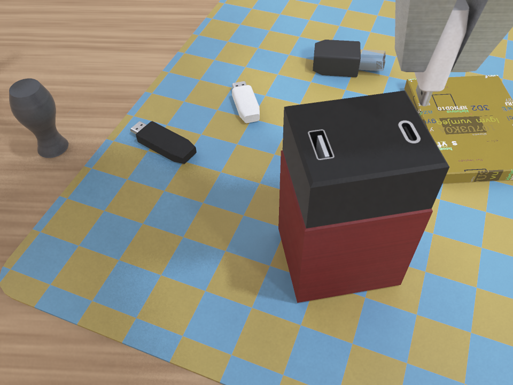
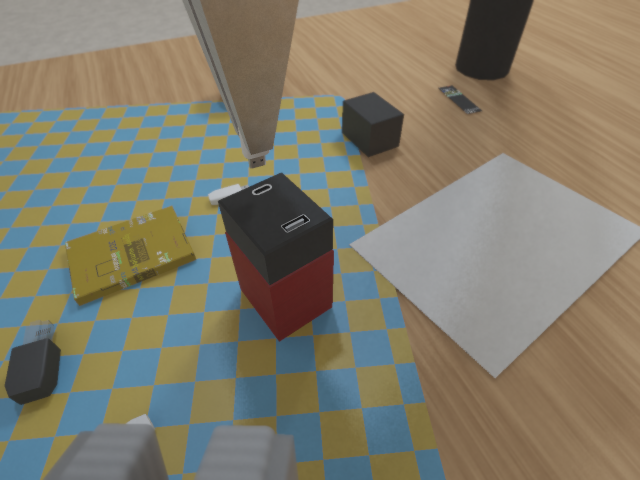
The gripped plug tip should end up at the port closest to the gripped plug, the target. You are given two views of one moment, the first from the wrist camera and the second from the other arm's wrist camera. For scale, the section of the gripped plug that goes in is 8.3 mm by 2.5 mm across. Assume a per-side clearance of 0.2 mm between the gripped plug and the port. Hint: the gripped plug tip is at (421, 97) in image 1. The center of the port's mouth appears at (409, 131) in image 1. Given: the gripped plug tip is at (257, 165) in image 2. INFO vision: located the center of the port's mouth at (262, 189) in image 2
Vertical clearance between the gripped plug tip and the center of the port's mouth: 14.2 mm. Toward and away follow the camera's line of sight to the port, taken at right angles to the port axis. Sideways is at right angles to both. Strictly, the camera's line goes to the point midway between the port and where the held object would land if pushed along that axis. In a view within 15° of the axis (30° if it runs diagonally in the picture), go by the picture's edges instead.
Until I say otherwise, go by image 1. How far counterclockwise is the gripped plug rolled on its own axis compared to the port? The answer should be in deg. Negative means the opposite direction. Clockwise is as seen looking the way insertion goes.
-10
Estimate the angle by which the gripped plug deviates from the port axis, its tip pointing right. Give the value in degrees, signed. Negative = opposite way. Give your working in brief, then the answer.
Tip at (421, 97)
20 mm back along its center line: (441, 41)
If it were straight, that would be at (439, 40)
The difference has a component of 1.9 px right
At about 3.83 px/mm, that's 1.9 / 3.83 = 0.5 mm
Its top leans asin(0.5 / 20) = 1° that way, so its tip points left
So: -1
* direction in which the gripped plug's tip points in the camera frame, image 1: [0.00, 0.62, 0.79]
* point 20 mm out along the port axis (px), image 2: (256, 156)
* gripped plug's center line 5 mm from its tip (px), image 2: (256, 156)
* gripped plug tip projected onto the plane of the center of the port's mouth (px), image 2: (261, 189)
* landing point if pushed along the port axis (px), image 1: (411, 131)
